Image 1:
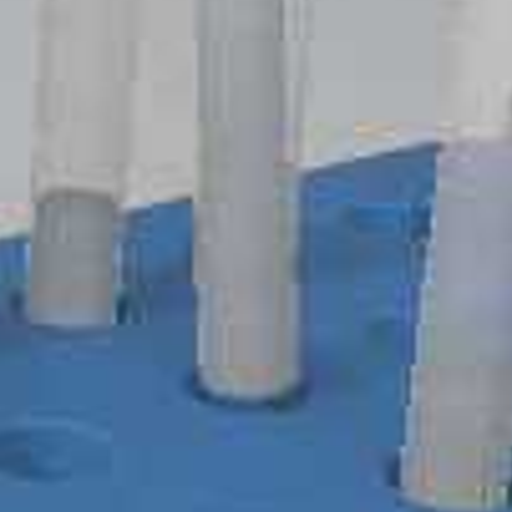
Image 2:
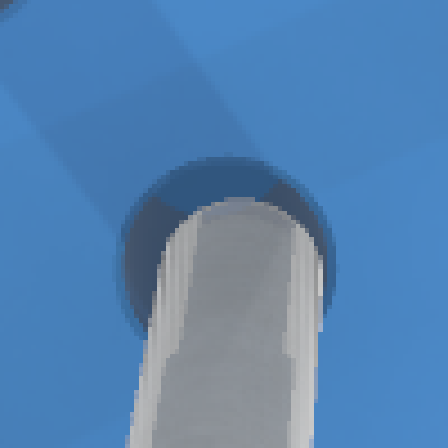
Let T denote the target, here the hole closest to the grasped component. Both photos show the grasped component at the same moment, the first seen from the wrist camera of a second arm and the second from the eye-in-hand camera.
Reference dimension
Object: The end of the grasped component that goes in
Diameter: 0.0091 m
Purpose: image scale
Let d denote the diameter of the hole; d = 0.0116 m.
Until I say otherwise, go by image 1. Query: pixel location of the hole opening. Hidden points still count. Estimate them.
[249, 386]

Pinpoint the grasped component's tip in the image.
[249, 382]

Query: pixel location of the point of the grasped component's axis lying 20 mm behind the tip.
[244, 169]

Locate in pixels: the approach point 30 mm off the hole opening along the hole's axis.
[281, 69]

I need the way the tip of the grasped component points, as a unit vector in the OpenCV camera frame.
[0.02, 0.97, 0.25]

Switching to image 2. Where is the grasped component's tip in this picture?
[241, 272]

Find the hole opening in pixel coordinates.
[225, 268]

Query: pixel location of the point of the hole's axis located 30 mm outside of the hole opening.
[239, 398]

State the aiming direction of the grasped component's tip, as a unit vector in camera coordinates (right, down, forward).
[0.07, -0.50, 0.86]

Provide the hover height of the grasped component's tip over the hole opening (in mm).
0.7

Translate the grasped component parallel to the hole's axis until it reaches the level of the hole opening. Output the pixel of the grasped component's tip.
[241, 270]

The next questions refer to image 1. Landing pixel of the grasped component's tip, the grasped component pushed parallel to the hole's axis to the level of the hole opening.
[249, 389]

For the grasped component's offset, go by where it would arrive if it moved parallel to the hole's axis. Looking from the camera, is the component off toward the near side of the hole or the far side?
Near side

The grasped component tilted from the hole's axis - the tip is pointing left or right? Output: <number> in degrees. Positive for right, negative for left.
7

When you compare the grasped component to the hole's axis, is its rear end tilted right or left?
Left

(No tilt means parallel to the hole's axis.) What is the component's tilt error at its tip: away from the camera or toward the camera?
The tip is off by 3° toward the camera.

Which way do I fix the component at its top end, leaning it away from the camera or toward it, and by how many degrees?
Toward the camera, 3°

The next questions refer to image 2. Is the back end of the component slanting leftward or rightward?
It slants leftward.

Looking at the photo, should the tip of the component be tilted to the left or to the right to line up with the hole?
To the left.
